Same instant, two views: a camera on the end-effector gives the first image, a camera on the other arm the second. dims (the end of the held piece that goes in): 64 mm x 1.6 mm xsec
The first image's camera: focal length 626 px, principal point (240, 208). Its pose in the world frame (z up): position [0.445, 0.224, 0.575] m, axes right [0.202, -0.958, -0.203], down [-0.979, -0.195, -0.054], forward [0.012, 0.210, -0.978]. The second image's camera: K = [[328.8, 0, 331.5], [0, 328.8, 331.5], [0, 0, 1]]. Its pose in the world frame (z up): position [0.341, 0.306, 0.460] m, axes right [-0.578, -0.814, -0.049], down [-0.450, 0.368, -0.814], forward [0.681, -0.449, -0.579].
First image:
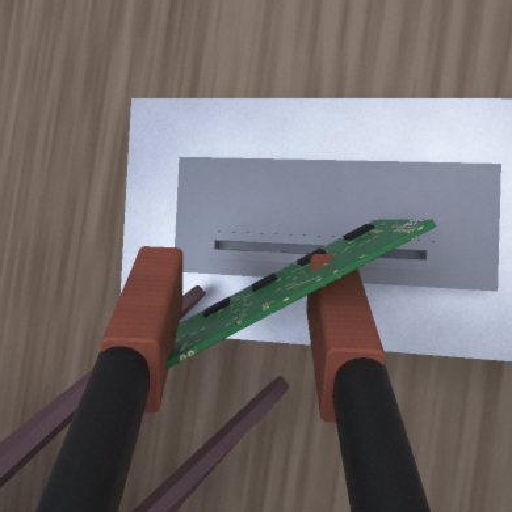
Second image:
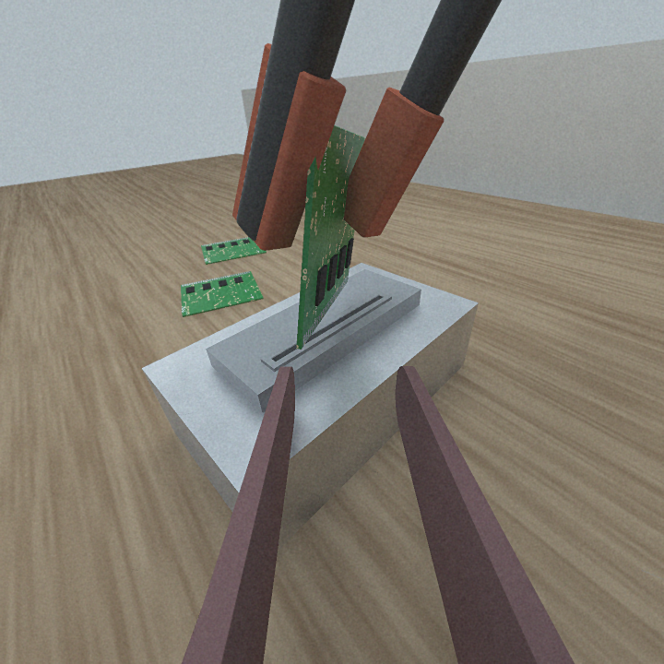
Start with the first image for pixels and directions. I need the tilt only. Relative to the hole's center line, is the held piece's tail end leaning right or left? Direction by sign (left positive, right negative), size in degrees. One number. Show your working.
Leading end at (277, 274)
50 mm back along its center line: (288, 294)
If it were straight, that would be at (242, 285)
The difference has a component of 44.8 px right
At about 4.72 px/mm, that's 44.8 / 4.72 = 9.5 mm
Its tail end leans asin(9.5 / 50) = 11° that way, so its leading end points left
Answer: -11

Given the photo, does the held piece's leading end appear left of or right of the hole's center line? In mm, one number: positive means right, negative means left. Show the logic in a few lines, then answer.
Leading end at (277, 274), hole at (316, 250)
Gap along the axis ≈ 15.3 mm
Pushed straight in, it lands at (284, 271)
Its miss has a component of 32.7 px left
Scale that way ≈ 3.21 px/mm
Offset = 32.7 / 3.21 = 10.2 mm
Answer: -10.2

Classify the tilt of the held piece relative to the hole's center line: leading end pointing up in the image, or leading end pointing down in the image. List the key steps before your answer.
Leading end at (277, 274)
50 mm back along its center line: (288, 294)
If it were straight, that would be at (242, 285)
The difference has a component of 8.5 px down in the image
At about 4.8 px/mm, that's 8.5 / 4.8 = 1.8 mm
Its tail end leans asin(1.8 / 50) = 2° that way, so its leading end points up in the image
Answer: Up

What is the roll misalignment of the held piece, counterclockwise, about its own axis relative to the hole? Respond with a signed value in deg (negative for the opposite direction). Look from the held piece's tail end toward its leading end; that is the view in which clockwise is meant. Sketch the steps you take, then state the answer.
Across its leading end, its midline runs from (182, 324) to (371, 223)
Matched to the hole, that would run from (170, 269) to (384, 279)
So it's rolled about 31° counterclockwise
Answer: 31

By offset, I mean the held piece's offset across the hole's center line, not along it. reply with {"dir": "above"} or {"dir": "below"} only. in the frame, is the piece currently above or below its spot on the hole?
{"dir": "below"}

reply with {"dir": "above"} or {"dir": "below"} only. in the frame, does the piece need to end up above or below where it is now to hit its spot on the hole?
{"dir": "above"}

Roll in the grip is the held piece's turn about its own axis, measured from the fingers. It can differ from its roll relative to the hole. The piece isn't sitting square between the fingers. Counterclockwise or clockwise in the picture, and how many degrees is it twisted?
Counterclockwise, 31°

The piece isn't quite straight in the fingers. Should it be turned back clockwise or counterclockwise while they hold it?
It should be turned back clockwise, 31 degrees.
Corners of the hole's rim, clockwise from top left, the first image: (215, 240), (425, 251), (425, 259), (215, 249)
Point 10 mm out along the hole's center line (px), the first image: (313, 250)
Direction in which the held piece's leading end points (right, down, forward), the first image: [0.01, 0.02, 1.00]
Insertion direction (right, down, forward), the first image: [0.20, 0.05, 0.98]
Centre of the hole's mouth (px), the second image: (334, 323)
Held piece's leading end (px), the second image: (327, 308)
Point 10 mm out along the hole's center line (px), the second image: (333, 303)
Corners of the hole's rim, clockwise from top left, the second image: (271, 357), (378, 295), (383, 296), (276, 361)
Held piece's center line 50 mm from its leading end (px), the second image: (343, 159)
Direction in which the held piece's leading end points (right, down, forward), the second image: [-0.11, 0.87, 0.48]
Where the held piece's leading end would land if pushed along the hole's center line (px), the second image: (329, 340)
